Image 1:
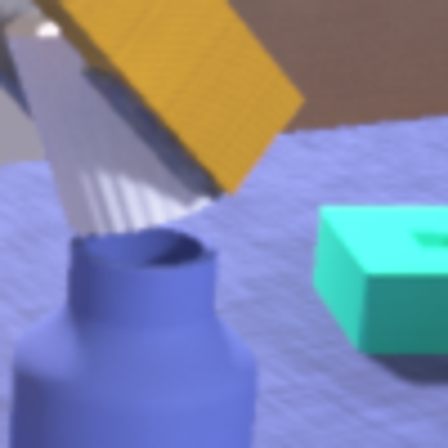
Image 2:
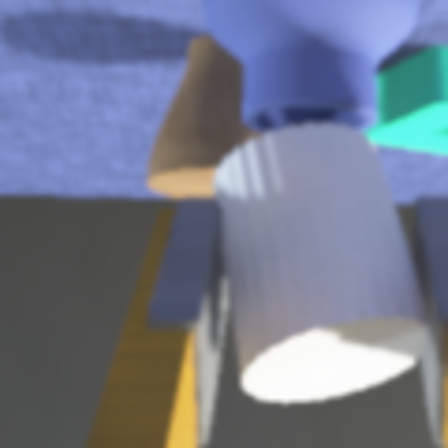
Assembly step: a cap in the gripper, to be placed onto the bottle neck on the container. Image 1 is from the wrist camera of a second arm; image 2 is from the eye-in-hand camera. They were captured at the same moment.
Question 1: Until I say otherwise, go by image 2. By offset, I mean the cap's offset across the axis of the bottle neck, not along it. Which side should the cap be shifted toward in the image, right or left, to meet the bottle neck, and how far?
Right, 2.3 mm

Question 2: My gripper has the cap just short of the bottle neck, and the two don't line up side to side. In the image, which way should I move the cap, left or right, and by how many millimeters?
Right, 2.3 mm

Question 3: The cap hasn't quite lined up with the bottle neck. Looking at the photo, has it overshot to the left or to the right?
It has overshot to the left.

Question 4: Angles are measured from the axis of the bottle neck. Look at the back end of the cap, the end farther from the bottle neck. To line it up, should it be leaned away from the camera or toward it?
Away

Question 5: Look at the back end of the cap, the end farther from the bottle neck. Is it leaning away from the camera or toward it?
Toward it

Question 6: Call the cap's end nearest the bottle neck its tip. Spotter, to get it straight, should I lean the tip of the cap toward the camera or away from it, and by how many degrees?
Toward the camera, 17°

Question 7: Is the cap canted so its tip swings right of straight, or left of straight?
Left

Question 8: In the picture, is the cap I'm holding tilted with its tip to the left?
Yes

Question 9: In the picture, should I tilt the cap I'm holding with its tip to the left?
No
